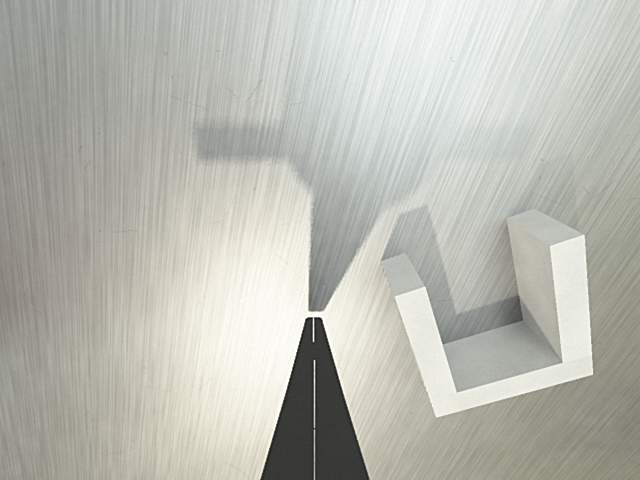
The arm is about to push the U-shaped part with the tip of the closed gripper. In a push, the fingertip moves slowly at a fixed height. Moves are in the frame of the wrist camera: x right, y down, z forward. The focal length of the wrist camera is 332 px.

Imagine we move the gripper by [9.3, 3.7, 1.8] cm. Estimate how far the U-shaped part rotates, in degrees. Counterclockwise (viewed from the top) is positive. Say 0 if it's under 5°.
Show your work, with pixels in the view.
The push goes from [313, 320] to [462, 372].
In the view, it goes mostly right.
The center of mass is at [486, 328]. Projected to the push's height, it's at [477, 315].
The push's line passes below the center of mass.
Pushing right, below the center of mass, turns it counterclockwise.
Answer: 27
